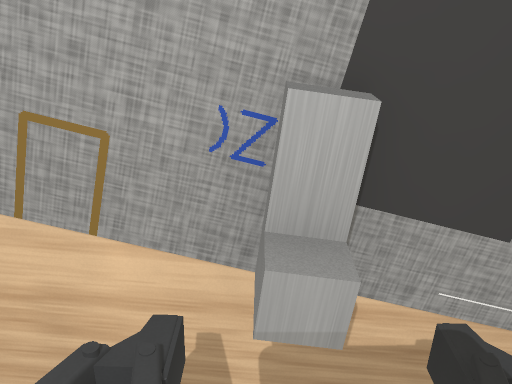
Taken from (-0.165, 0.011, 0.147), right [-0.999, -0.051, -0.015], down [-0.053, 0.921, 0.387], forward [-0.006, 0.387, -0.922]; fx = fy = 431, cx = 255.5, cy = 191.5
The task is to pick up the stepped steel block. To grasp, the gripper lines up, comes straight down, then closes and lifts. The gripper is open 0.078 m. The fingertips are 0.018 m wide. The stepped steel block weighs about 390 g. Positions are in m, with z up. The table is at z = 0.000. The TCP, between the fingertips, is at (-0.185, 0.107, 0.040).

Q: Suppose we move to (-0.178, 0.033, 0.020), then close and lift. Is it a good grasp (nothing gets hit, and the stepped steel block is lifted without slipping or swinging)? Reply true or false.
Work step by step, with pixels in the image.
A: Open fingertips: (171, 90) and (439, 97)
Their height above the table: 0.020 m
Way in: clear.
Between the pads: nothing. They close 0.006 m short of it.
Answer: false
